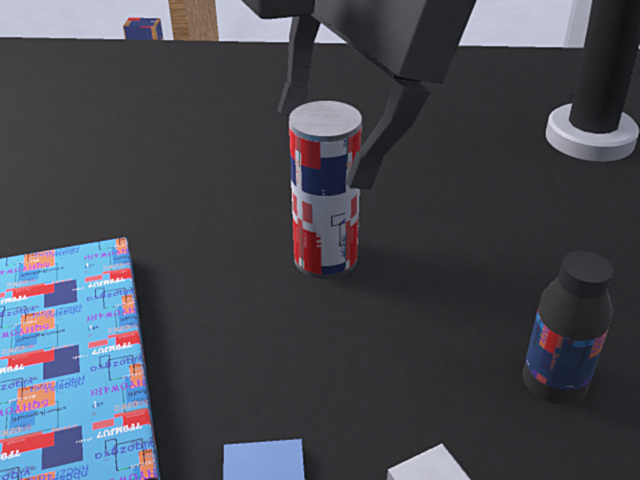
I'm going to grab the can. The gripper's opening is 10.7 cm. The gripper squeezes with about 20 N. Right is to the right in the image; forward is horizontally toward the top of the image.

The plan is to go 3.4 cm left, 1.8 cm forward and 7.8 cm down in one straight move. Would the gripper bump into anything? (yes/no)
yes
